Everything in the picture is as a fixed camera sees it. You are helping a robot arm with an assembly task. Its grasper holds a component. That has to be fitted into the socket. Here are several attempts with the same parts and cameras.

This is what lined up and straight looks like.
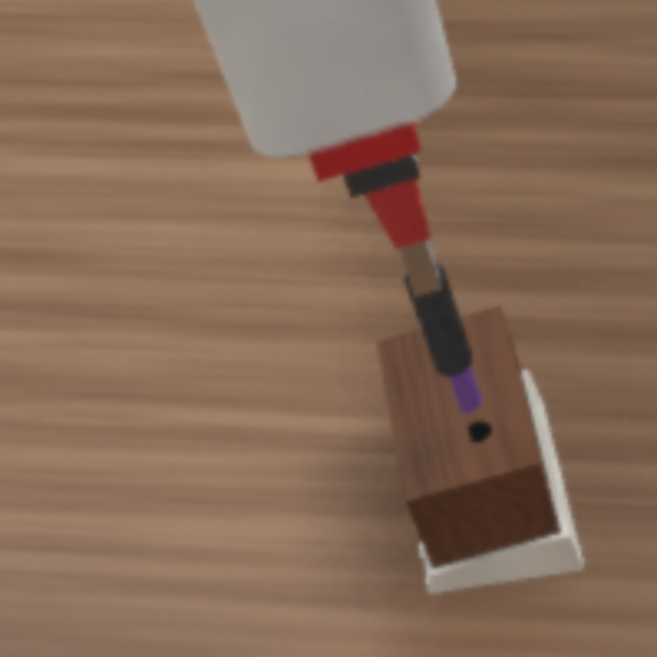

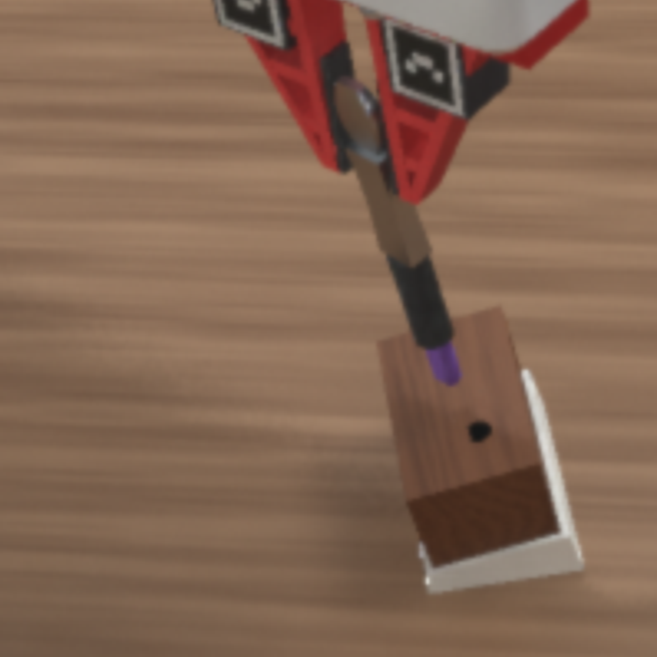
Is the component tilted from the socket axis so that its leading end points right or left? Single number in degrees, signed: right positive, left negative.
-1
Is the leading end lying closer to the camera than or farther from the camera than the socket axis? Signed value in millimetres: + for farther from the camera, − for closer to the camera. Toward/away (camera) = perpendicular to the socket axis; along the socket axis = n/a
8.5
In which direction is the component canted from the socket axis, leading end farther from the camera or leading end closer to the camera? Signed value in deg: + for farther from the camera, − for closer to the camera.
0
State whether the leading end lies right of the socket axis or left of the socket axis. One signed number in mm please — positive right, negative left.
-2.1
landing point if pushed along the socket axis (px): [458, 408]
